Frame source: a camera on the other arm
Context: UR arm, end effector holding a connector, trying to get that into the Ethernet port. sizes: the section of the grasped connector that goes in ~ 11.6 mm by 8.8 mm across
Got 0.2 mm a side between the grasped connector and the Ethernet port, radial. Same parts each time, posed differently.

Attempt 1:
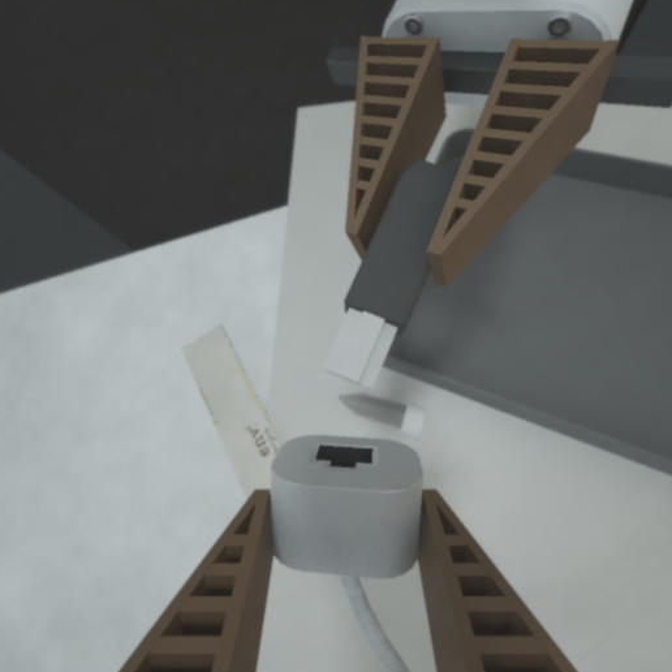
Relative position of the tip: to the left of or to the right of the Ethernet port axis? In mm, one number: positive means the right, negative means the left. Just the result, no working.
0.0
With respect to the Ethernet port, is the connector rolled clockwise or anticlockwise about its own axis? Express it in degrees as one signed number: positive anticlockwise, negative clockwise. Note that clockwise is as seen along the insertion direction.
-1
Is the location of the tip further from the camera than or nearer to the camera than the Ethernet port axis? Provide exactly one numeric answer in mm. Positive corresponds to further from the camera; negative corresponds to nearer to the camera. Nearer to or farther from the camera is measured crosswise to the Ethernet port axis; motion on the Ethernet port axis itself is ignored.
6.3
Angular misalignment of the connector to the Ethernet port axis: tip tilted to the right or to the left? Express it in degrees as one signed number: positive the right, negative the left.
-22
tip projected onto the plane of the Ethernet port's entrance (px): [345, 441]

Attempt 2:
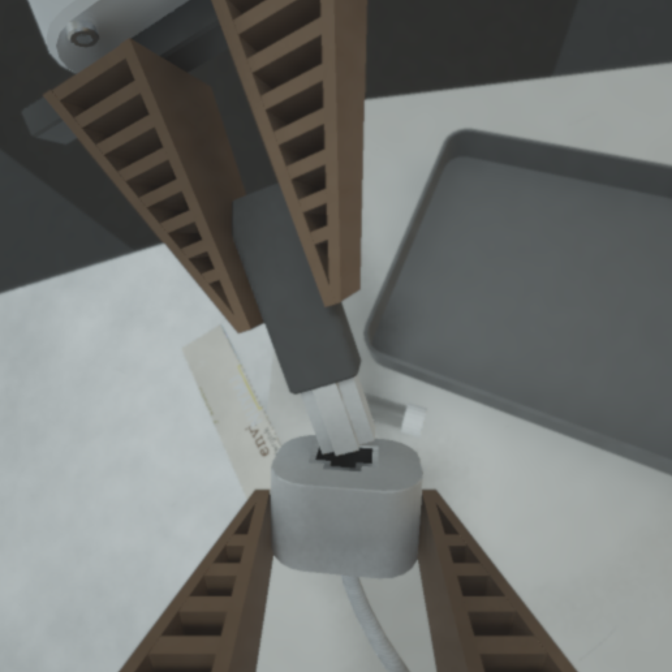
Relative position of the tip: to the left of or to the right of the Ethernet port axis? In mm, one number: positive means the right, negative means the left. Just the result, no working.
1.0
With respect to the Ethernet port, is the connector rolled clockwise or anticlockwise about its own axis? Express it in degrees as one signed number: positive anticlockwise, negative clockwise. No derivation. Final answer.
-1
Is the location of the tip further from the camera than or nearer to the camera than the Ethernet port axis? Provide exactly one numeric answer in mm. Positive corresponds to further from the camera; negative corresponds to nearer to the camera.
1.9
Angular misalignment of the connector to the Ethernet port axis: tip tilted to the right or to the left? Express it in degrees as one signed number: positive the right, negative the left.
20
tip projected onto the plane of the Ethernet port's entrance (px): [349, 450]

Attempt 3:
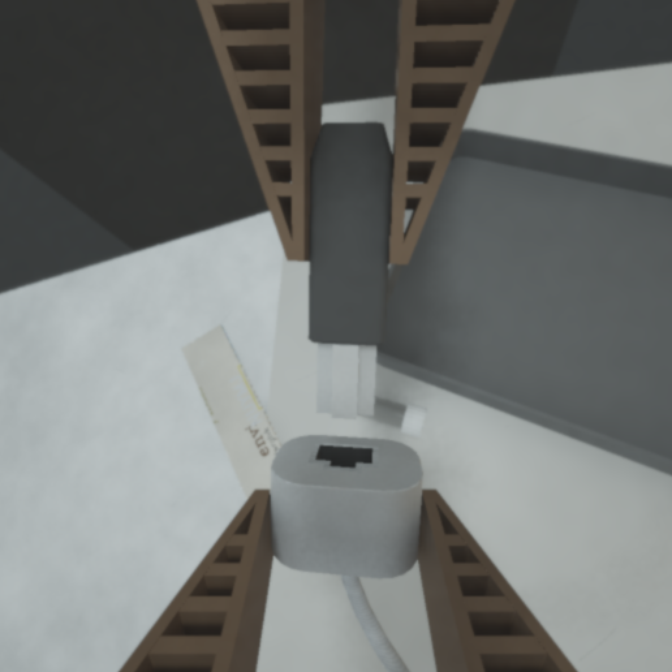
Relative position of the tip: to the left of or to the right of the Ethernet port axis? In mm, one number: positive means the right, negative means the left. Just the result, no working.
0.0
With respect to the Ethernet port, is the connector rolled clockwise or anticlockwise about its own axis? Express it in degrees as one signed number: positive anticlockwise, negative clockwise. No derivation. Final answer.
0
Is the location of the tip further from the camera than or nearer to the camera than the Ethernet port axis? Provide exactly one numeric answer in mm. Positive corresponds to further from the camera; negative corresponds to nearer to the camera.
0.0
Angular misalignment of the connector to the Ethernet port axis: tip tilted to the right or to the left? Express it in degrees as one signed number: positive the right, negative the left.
0
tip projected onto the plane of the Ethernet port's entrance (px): [344, 454]

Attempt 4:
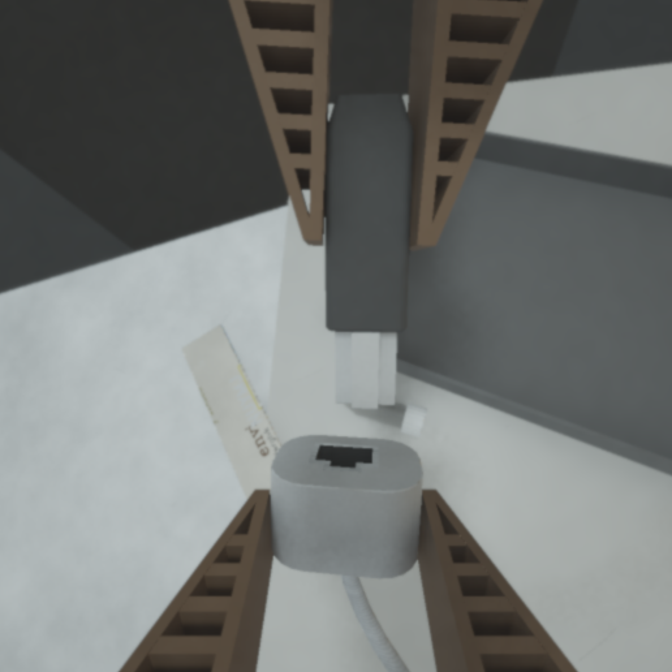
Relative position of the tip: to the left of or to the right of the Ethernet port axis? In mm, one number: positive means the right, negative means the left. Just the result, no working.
3.8
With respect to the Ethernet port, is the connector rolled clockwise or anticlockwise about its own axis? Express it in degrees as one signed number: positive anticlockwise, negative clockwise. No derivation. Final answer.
1
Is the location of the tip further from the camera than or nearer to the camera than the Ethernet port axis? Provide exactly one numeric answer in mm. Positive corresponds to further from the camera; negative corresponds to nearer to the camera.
-2.1
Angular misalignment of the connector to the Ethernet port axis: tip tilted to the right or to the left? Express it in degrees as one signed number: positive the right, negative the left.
1
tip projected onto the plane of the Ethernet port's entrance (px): [362, 459]

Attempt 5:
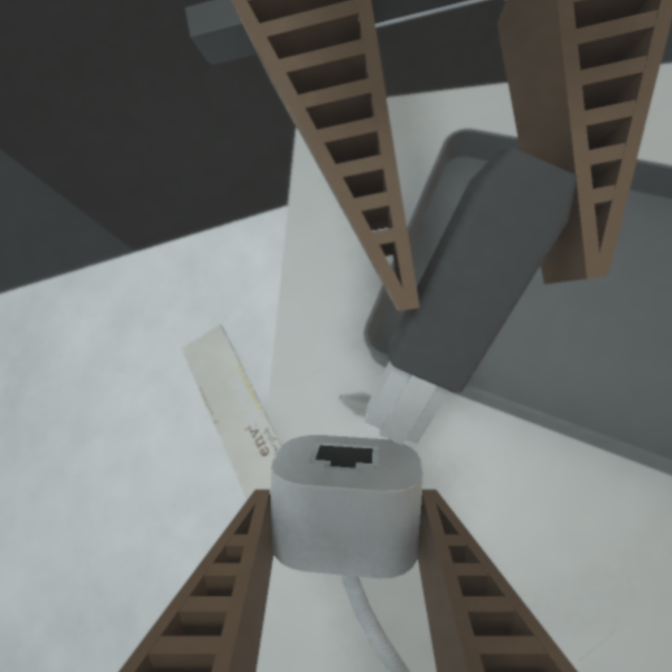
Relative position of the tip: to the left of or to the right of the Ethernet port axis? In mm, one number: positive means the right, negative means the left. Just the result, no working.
9.5
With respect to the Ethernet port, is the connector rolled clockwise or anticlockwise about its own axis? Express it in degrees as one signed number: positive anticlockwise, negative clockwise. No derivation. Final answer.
0
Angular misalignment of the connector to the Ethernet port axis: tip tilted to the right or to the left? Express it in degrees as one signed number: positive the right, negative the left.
-21
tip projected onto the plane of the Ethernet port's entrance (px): [389, 456]

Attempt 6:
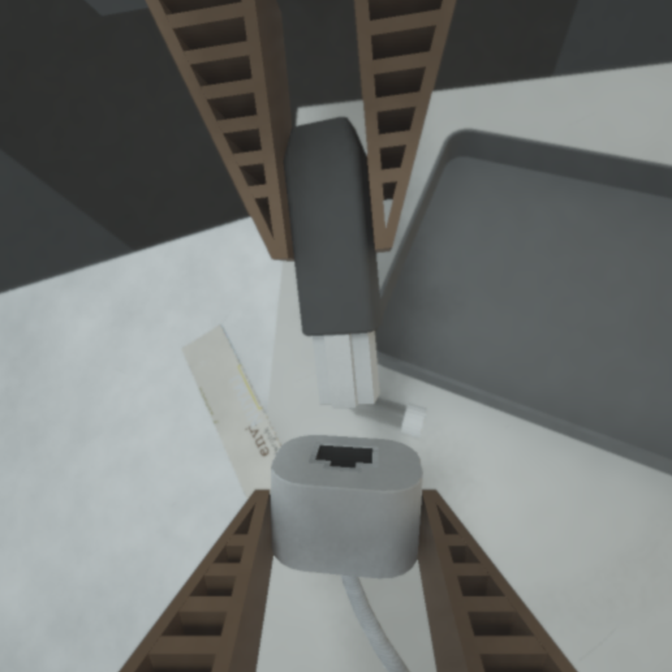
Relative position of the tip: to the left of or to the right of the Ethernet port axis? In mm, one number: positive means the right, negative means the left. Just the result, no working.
0.8
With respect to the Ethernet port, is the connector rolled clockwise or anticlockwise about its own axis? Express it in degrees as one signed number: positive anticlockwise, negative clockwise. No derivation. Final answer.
-10
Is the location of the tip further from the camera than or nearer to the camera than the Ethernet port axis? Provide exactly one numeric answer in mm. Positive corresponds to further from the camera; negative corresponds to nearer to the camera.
1.4
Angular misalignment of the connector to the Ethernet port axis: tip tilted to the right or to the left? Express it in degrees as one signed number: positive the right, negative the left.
7
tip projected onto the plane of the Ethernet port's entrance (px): [348, 451]

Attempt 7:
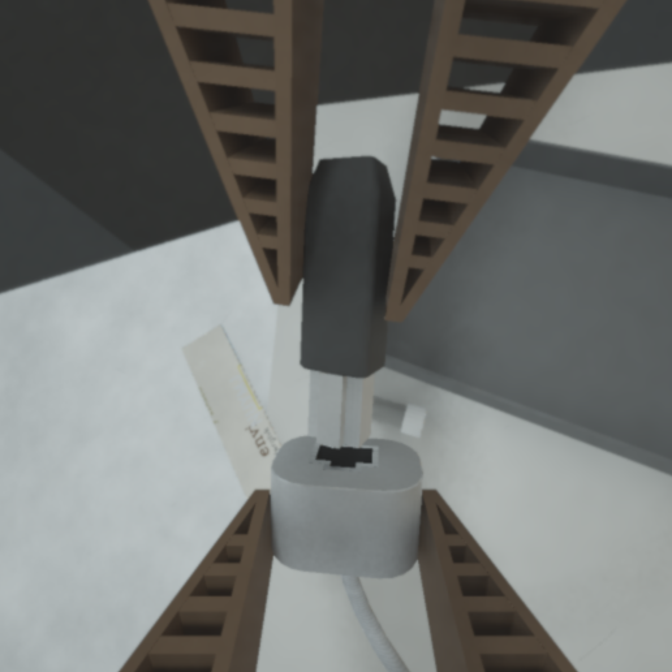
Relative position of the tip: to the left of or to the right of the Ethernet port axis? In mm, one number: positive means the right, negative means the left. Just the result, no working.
-1.3
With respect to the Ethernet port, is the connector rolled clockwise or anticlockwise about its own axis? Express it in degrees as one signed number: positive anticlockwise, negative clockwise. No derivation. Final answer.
-19
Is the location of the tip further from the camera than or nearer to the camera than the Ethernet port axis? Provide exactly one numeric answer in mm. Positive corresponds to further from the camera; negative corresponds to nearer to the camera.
-1.0
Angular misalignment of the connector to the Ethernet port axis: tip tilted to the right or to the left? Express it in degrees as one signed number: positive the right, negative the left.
-1
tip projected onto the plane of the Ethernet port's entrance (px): [338, 456]

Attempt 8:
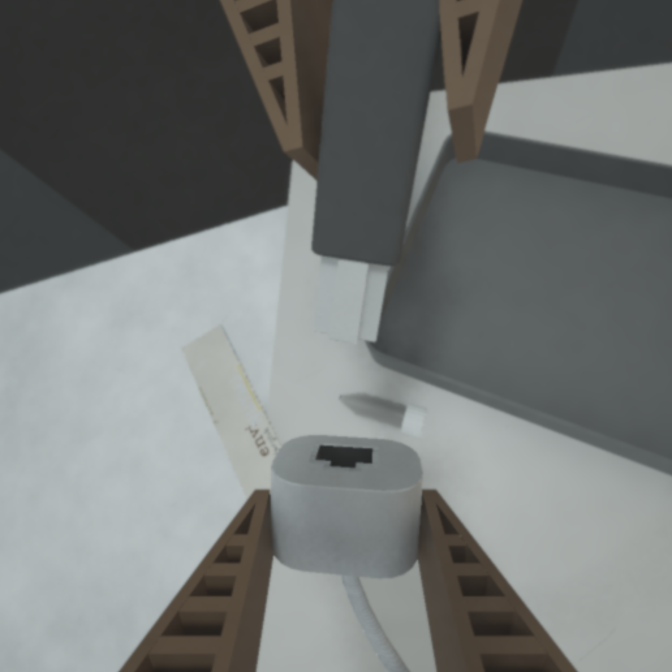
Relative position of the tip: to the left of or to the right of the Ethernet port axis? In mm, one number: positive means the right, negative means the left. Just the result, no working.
-0.3
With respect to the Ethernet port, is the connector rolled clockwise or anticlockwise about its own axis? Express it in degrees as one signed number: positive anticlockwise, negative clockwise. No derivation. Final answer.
-2
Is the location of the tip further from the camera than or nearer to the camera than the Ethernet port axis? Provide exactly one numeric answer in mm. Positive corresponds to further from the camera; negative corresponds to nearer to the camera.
-4.4
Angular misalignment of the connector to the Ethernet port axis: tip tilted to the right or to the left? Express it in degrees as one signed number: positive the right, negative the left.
-6
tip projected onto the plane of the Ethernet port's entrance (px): [343, 464]
